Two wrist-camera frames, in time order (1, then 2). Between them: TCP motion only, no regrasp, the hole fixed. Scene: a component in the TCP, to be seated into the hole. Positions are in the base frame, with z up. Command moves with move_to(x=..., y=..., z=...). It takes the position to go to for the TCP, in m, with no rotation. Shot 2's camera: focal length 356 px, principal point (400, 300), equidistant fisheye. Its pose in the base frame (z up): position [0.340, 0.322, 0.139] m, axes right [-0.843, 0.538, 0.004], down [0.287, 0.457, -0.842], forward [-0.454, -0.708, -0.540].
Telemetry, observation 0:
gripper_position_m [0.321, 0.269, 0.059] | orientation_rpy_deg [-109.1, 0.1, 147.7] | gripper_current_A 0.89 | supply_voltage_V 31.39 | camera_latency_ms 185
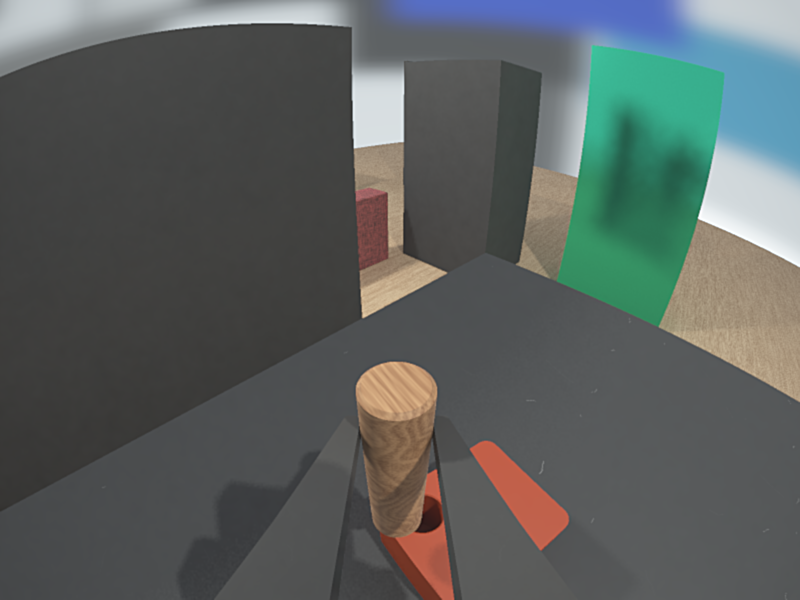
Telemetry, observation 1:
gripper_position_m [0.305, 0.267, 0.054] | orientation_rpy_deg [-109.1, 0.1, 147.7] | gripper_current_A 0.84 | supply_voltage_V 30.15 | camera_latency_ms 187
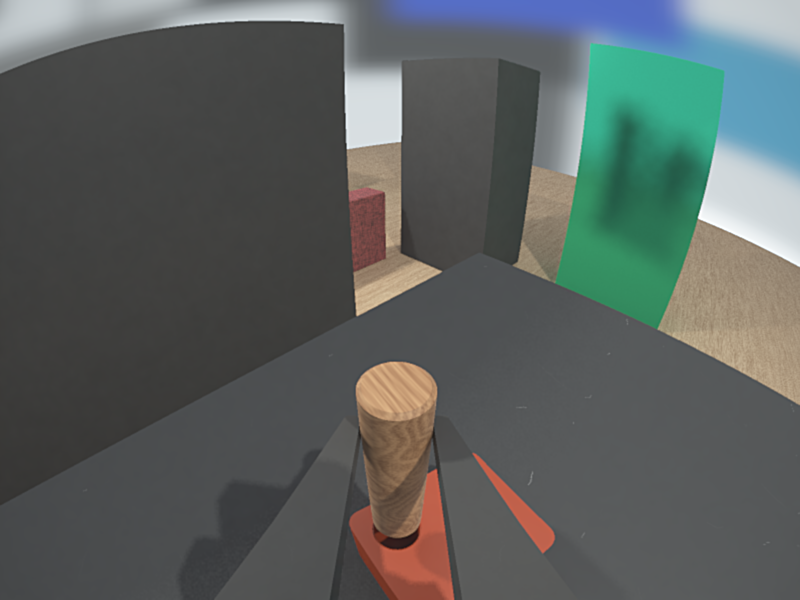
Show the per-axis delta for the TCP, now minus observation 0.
[-0.016, -0.002, -0.005]

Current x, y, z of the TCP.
[0.305, 0.267, 0.054]

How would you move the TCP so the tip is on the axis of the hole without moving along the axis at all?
move_to(x=0.305, y=0.267, z=0.054)
